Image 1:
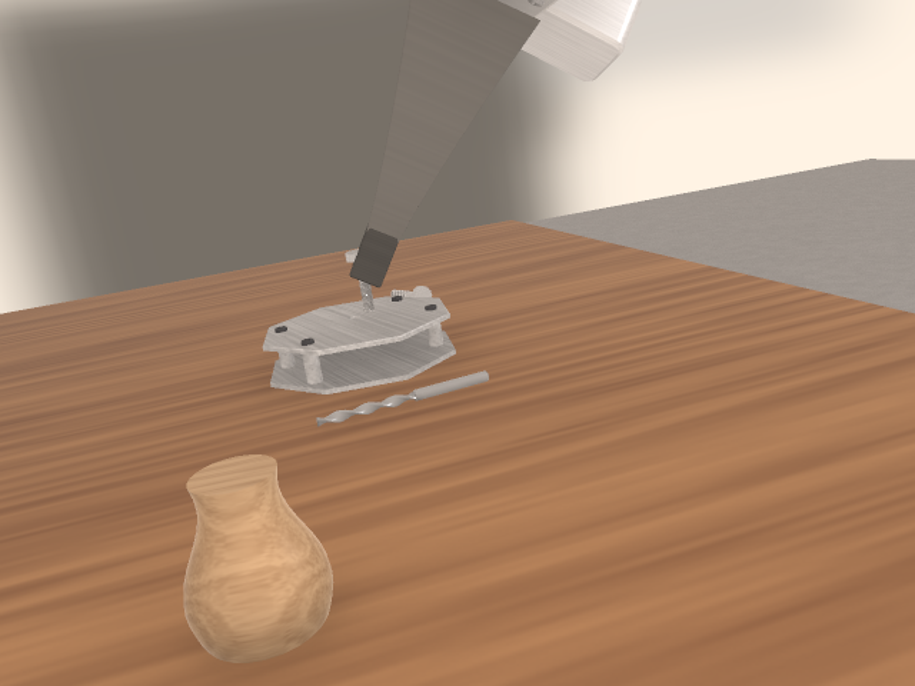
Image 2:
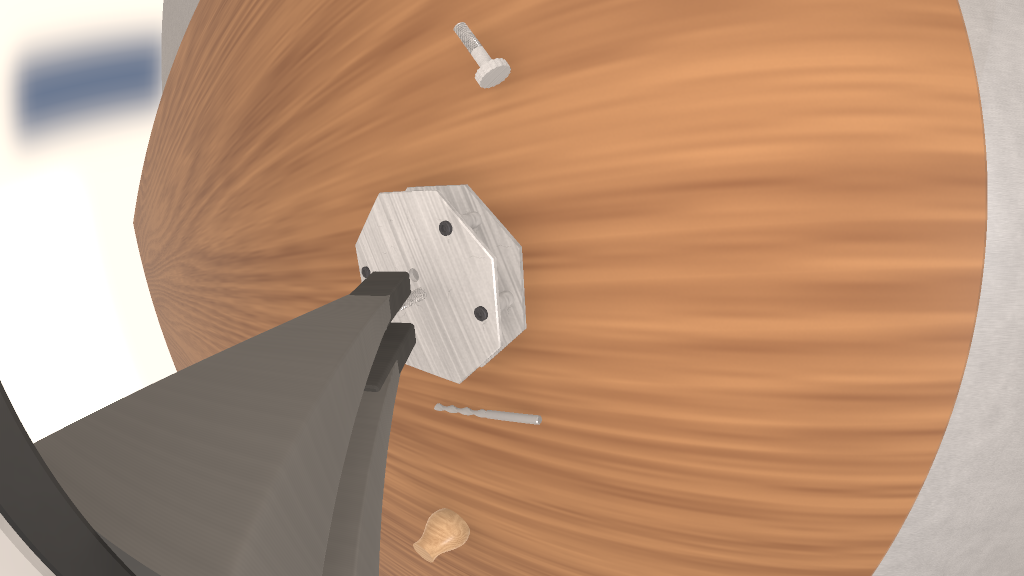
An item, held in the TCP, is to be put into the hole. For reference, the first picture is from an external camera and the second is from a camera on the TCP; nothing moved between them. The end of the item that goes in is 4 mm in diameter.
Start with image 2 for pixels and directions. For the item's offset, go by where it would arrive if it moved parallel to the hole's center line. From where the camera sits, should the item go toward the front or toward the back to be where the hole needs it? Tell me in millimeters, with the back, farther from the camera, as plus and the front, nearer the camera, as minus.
+3 mm
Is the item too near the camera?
Yes
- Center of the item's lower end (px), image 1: [369, 310]
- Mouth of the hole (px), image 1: [354, 317]
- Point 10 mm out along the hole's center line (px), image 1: [349, 289]
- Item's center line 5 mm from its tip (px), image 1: [367, 296]
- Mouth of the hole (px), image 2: [413, 275]
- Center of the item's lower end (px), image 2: [422, 293]
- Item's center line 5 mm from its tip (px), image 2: [410, 298]
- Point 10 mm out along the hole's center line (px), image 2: [389, 284]
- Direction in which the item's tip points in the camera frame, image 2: [0.54, -0.33, 0.77]
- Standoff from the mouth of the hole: 2 mm
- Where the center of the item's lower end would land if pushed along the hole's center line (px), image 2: [427, 290]
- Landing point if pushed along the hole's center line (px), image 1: [370, 317]
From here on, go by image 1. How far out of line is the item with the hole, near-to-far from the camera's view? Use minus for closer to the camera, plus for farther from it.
-4 mm
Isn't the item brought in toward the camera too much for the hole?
Yes
